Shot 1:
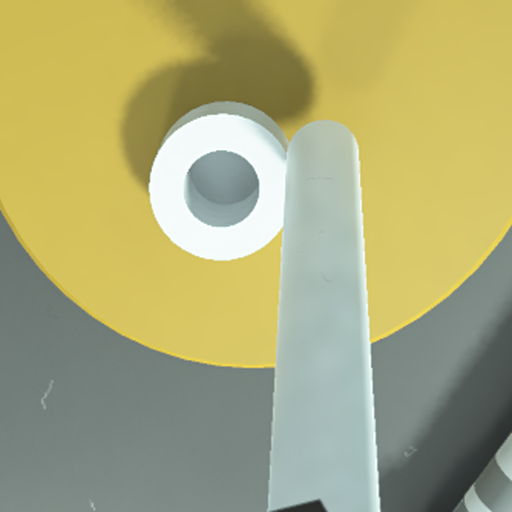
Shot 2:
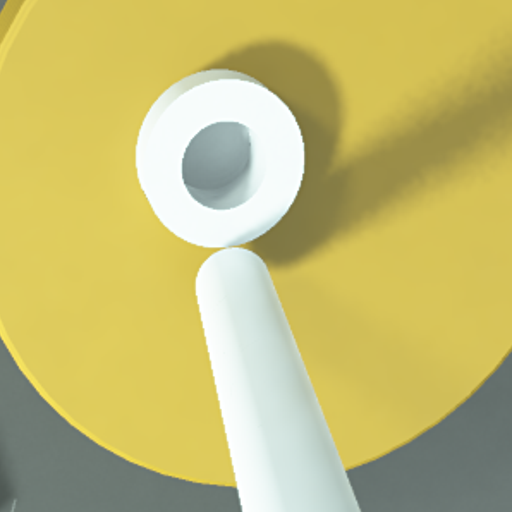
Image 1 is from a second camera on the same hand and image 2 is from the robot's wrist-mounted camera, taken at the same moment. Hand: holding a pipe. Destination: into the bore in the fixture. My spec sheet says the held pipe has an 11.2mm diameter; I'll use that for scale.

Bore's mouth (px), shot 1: (221, 189)
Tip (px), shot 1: (322, 155)
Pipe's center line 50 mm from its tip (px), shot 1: (322, 310)
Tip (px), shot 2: (233, 284)
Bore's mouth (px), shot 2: (224, 166)
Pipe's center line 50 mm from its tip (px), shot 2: (269, 407)
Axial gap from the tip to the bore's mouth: 1.9 mm
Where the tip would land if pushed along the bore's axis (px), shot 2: (230, 281)
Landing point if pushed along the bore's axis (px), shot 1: (322, 152)
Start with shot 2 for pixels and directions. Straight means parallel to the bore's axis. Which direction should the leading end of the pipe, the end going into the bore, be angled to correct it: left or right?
left
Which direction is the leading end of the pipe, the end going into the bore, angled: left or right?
right
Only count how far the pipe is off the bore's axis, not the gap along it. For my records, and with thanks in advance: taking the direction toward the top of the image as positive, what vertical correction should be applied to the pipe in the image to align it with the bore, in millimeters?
+16.9 mm
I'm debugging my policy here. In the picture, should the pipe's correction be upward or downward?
Upward
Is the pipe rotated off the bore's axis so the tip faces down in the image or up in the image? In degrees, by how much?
Down, 1°
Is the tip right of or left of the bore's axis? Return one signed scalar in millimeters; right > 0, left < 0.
1.8
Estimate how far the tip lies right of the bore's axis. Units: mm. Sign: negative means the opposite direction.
1.8
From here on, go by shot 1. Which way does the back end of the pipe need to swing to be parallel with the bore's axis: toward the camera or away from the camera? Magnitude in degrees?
Toward, 6°
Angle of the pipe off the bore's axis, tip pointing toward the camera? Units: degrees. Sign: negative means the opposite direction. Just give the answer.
6
